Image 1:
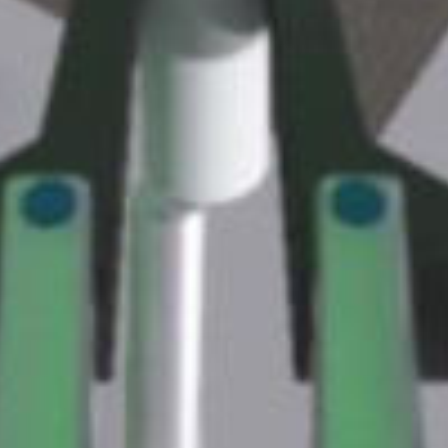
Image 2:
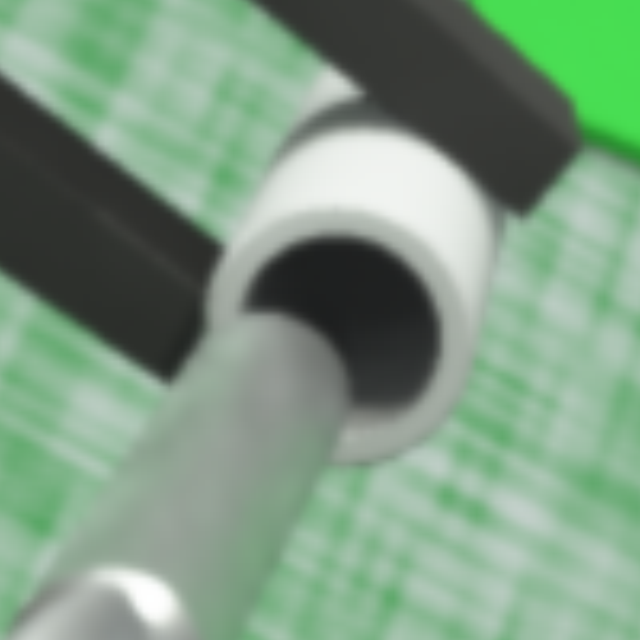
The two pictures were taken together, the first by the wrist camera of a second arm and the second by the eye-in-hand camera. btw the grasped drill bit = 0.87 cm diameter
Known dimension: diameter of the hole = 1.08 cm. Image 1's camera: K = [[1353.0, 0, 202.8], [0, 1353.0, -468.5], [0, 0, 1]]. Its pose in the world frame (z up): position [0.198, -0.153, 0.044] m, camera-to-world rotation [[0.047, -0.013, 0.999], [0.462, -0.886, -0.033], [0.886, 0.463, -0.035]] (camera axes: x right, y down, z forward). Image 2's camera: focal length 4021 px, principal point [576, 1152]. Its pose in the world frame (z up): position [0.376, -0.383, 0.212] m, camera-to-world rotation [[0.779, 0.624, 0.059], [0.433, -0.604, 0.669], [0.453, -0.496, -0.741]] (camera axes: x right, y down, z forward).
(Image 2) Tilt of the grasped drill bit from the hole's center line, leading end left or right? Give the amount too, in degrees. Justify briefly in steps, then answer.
Leading end at [269, 392]
30 mm back along its center line: [171, 559]
If it were straight, that would be at [200, 560]
The difference has a component of 29.2 px left
At about 22.12 px/mm, that's 29.2 / 22.12 = 1.3 mm
Its rear end leans asin(1.3 / 30) = 2° that way, so its leading end points right
Final answer: Right, 2°
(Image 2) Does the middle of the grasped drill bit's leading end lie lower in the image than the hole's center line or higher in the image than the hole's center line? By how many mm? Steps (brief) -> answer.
Leading end at [269, 392], hole at [339, 336]
Gap along the axis ≈ 2.7 mm
Pushed straight in, it lands at [274, 379]
Its miss has a component of 44.0 px down in the image
Scale that way ≈ 18.94 px/mm
Offset = 44.0 / 18.94 = 2.3 mm
Final answer: Lower, 2.3 mm
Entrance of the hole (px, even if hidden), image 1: [203, 162]
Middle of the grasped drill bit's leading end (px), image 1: [168, 190]
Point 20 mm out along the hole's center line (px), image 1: [203, 314]
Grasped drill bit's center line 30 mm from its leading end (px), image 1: [162, 422]
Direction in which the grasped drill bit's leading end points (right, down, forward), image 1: [0.03, -0.99, -0.16]
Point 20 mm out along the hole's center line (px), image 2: [302, 436]
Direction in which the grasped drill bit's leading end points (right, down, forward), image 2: [0.08, -0.42, 0.90]
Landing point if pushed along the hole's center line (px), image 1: [168, 169]
